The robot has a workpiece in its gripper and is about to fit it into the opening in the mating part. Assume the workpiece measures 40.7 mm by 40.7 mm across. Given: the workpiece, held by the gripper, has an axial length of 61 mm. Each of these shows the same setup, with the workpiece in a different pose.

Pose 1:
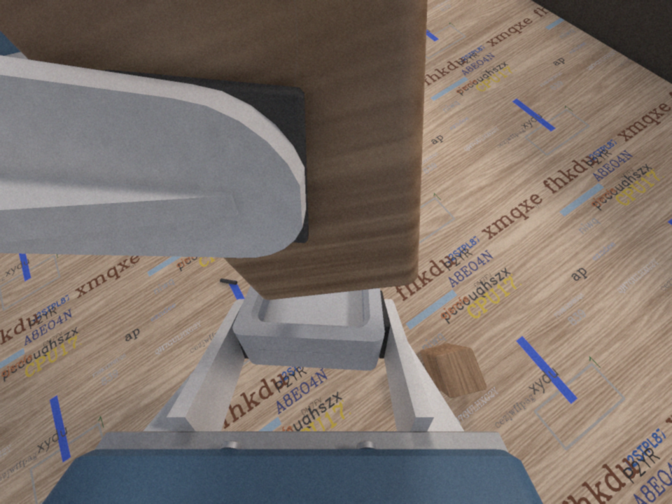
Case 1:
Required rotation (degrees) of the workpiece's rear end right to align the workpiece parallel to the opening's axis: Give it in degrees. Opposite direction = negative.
14
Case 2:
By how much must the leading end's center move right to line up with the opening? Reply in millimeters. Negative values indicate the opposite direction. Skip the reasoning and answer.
-8.2
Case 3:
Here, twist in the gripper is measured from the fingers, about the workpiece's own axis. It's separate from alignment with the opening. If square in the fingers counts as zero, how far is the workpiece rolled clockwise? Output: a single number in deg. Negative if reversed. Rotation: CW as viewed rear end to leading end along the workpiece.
-1
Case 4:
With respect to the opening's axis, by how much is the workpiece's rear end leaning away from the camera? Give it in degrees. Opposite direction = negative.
-8
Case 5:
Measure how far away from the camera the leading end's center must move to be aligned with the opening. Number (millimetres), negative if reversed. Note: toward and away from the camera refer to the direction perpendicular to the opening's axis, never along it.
13.1
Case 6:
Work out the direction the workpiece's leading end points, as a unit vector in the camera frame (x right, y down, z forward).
[0.24, 0.63, 0.74]

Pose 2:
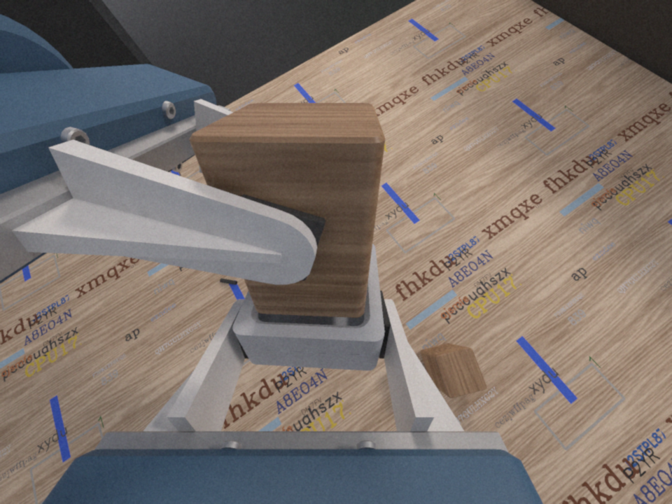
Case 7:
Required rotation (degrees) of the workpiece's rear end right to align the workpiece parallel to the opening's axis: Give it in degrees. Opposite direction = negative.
0
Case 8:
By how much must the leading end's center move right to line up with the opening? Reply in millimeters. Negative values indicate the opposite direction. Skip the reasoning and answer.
0.0
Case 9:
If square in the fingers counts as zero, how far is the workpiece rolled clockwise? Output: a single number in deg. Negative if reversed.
0
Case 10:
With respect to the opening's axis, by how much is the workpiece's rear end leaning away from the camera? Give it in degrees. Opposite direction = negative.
0
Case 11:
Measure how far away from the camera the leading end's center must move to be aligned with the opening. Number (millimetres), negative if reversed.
0.0
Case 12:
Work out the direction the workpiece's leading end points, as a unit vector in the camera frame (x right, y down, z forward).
[0.01, 0.76, 0.65]

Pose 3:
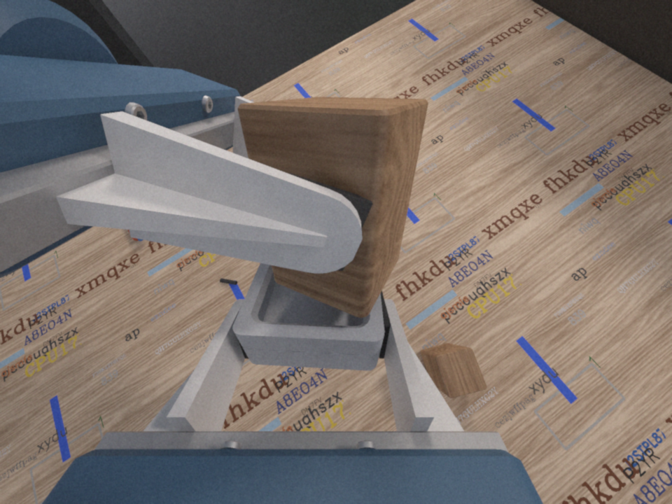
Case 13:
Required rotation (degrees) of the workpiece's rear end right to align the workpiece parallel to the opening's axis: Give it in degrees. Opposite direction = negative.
0
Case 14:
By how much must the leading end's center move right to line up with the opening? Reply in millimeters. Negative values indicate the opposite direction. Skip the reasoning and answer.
-10.7
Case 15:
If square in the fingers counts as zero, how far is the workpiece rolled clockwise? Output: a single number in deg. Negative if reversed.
27
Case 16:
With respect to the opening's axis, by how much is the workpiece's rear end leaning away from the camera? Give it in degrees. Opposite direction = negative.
5
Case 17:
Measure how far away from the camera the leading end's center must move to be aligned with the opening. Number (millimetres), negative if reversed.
-1.3
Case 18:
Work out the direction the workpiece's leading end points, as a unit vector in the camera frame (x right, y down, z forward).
[0.01, 0.81, 0.59]

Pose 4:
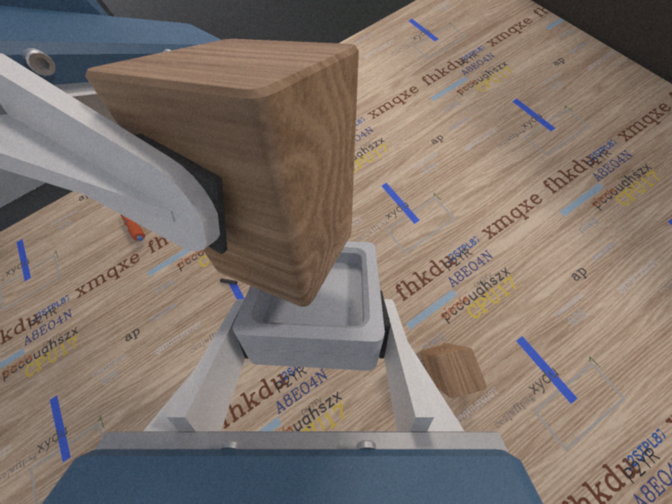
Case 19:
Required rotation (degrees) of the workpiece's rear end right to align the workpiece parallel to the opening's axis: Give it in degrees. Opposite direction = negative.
2
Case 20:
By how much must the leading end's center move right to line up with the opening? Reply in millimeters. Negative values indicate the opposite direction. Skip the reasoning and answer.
9.6
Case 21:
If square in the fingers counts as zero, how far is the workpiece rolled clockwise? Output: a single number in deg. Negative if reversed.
0
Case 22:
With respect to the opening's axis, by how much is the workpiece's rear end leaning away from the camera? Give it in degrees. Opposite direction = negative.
-8
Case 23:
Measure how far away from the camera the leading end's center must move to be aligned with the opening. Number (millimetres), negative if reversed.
-4.6
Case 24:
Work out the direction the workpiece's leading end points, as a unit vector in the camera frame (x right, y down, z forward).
[0.02, 0.66, 0.75]

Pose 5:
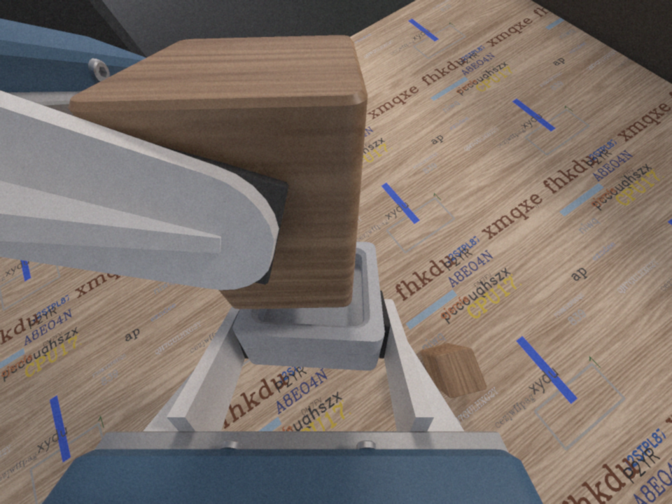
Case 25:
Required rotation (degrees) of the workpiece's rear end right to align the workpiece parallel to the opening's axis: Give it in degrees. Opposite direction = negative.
2
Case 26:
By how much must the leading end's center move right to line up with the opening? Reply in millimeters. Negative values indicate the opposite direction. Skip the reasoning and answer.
6.7
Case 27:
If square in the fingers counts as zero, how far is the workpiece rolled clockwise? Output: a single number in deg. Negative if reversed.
0
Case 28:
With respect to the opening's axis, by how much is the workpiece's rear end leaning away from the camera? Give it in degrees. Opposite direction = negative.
-10
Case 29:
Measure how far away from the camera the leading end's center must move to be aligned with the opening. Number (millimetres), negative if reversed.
2.2
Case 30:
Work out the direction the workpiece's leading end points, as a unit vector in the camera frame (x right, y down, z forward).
[0.02, 0.63, 0.78]

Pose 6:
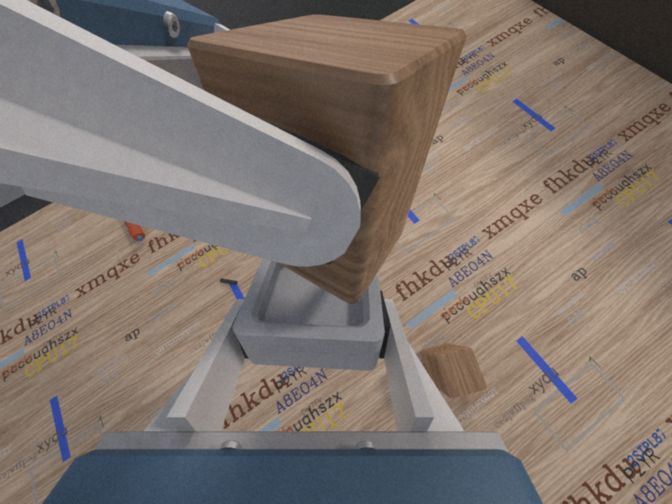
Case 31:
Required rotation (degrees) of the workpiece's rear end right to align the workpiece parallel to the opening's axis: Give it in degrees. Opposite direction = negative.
0
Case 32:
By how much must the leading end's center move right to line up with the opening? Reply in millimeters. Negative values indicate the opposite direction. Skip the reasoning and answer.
-9.1
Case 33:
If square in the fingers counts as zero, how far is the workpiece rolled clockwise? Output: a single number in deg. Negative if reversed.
29
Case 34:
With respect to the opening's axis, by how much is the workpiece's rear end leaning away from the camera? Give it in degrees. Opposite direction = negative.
-10
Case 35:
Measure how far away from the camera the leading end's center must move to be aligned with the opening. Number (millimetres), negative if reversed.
-2.3
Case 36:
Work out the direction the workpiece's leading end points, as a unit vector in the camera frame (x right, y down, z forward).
[-0.01, 0.63, 0.78]
